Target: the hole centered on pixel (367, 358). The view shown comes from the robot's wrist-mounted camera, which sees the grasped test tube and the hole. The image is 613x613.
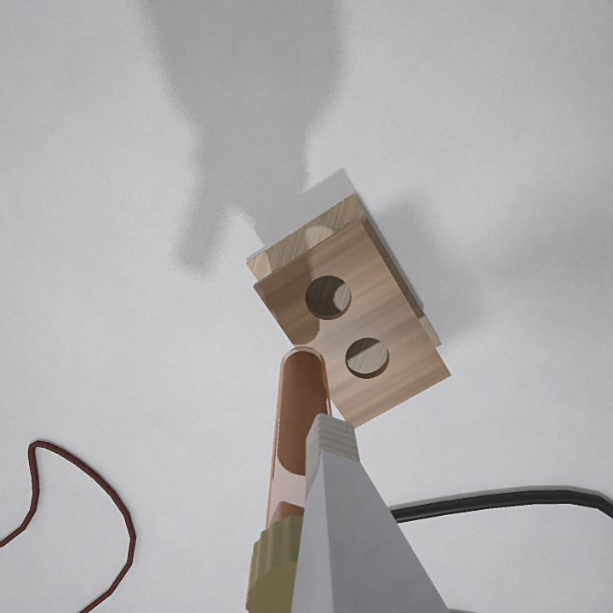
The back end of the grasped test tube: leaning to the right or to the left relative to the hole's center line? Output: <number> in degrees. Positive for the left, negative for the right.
-1
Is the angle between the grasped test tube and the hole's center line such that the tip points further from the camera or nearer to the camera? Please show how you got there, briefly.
If it were straight, the grasped test tube would be seen about 24° from end-on
It's seen about 26° from end-on
Its back end leans 26 - 24 = 2° further from the camera, so its tip points nearer to the camera
Answer: Nearer
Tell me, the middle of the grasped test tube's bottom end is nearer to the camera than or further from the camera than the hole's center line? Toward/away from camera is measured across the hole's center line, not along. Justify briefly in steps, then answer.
Tip at x=302, y=366, hole at x=367, y=358
Gap along the axis ≈ 17.0 mm
Pushed straight in, it lands at x=303, y=345
Its miss has a component of 22.7 px nearer to the camera
Scale that way ≈ 2.65 px/mm
Offset = 22.7 / 2.65 = 8.6 mm
Answer: Nearer
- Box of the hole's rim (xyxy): [345, 337, 389, 378]
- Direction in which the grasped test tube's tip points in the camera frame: [-0.02, -0.31, 0.95]
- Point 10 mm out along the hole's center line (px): x=371, y=370
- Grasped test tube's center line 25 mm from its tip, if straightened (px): x=302, y=406
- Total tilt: 2°
